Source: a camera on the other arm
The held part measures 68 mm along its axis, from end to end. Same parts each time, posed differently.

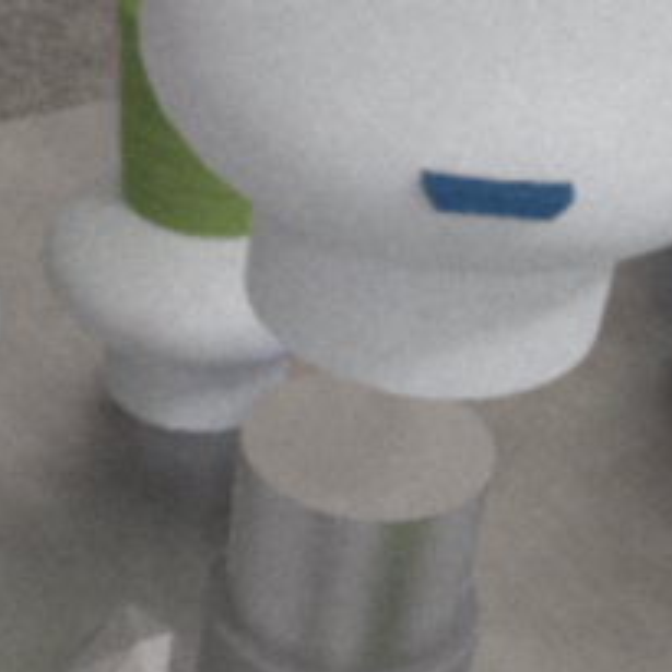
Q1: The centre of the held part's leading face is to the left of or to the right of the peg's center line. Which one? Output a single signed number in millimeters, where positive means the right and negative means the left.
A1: 2.6

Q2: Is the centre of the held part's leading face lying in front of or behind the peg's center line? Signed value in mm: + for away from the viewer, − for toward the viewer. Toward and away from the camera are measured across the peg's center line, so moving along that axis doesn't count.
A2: -6.3

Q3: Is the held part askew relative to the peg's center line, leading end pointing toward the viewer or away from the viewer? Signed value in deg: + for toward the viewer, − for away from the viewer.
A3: 0

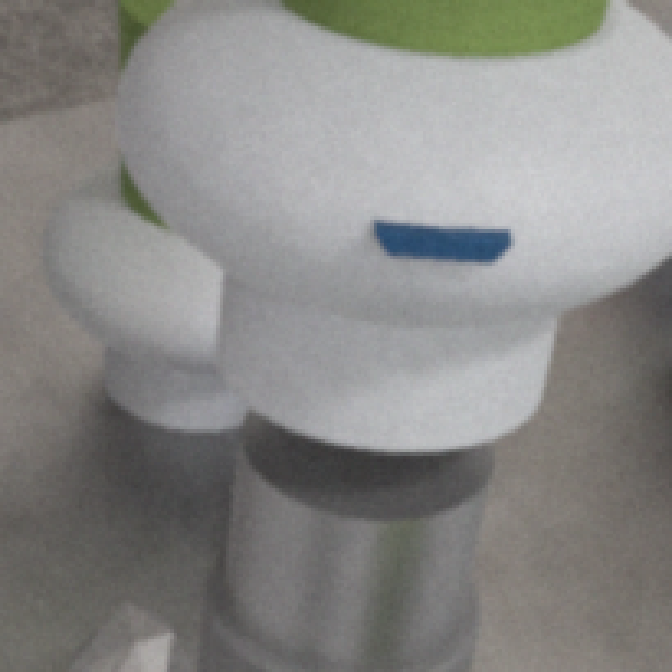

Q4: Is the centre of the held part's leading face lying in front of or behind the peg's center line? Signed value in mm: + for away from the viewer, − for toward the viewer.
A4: 2.3

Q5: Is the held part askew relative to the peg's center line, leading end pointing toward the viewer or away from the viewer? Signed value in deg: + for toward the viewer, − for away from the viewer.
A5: 6

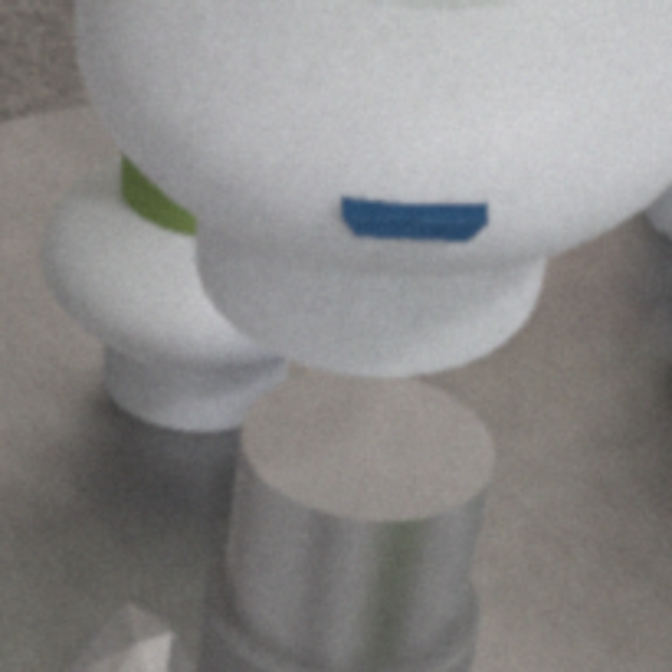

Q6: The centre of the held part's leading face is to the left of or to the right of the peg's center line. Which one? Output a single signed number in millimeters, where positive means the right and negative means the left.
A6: -2.7

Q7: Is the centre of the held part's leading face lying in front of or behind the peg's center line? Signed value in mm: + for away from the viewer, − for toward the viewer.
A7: 0.1

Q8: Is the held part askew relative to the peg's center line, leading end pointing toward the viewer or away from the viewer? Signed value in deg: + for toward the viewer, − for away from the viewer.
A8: -8

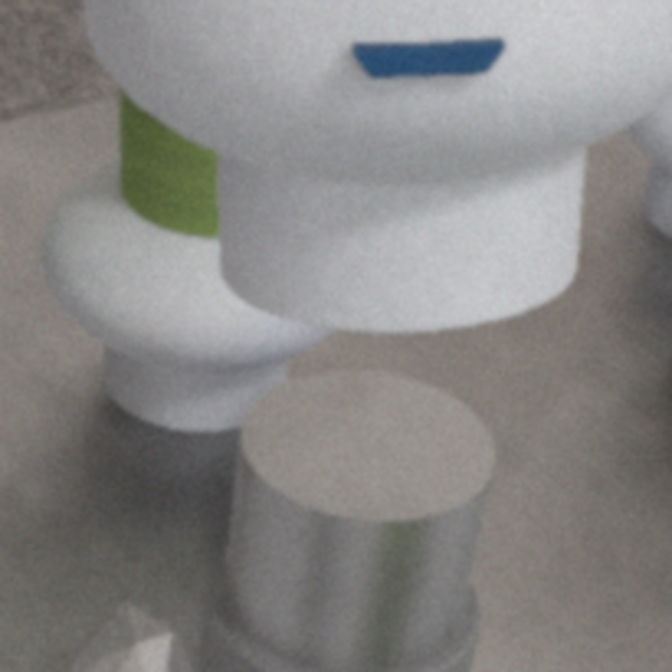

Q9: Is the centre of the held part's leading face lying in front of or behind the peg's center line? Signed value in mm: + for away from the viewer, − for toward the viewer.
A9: -3.3

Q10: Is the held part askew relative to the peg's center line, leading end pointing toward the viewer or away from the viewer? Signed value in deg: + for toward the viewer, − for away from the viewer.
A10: 10

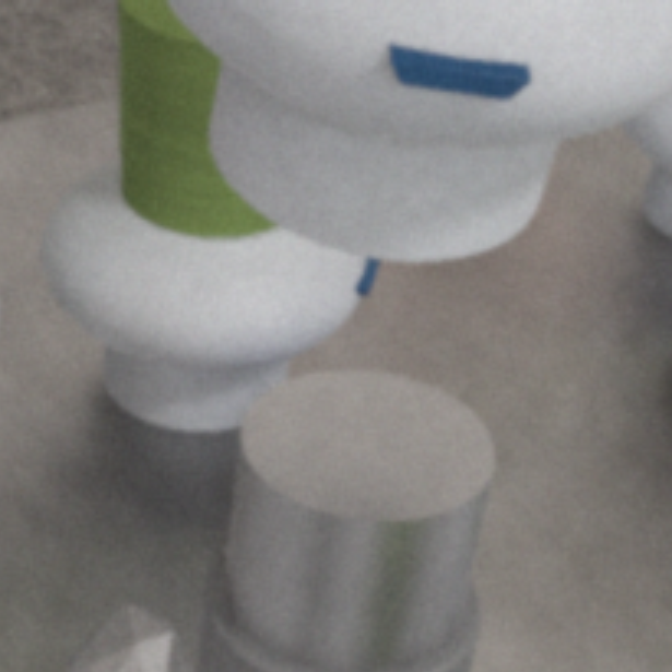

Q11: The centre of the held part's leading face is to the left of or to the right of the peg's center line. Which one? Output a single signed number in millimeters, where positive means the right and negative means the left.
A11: -3.5

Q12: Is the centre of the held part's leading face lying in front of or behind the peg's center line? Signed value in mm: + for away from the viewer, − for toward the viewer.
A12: 11.2

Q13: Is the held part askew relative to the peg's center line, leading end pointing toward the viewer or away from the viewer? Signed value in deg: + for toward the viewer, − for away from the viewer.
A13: -4
